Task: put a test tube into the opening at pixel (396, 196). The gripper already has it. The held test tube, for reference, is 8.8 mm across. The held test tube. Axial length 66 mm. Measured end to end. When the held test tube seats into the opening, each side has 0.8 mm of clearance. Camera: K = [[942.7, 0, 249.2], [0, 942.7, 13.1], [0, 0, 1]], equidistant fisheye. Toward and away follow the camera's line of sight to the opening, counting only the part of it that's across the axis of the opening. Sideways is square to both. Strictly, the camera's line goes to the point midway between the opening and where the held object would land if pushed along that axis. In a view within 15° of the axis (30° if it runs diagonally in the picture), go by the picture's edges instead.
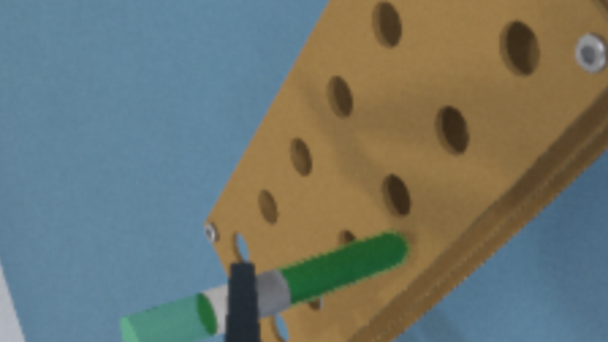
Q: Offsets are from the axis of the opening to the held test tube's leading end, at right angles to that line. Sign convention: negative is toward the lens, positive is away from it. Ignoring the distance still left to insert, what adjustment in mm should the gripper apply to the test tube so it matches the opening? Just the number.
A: 1.9
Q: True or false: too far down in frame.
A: True
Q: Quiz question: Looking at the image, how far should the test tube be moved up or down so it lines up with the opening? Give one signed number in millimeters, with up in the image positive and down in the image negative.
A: +10.6 mm
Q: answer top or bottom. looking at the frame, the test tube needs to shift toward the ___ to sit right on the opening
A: top
